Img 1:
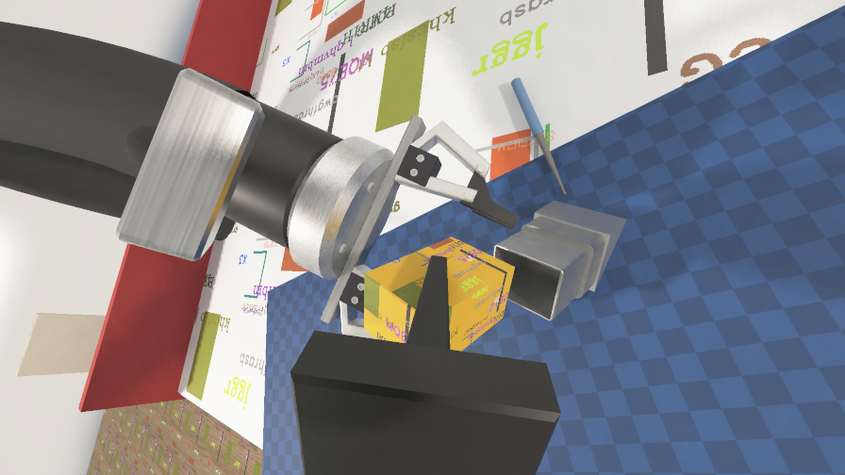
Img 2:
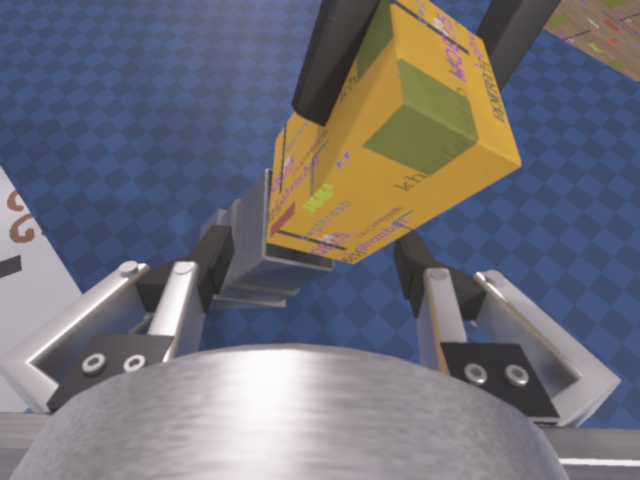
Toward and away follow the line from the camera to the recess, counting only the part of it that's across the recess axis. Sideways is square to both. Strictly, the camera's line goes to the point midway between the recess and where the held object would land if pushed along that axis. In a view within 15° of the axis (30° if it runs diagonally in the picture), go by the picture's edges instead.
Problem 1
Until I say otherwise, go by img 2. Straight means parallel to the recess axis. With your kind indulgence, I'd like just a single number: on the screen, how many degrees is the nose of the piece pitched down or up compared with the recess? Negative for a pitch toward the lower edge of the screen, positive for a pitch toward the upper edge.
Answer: -3°
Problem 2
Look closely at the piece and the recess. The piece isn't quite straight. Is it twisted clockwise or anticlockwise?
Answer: clockwise
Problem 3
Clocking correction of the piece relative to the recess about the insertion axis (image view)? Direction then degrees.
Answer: CCW 3 deg
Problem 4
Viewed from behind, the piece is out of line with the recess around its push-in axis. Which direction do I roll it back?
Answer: Counterclockwise
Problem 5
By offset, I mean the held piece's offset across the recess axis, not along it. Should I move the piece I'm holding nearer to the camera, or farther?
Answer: I should move it farther.
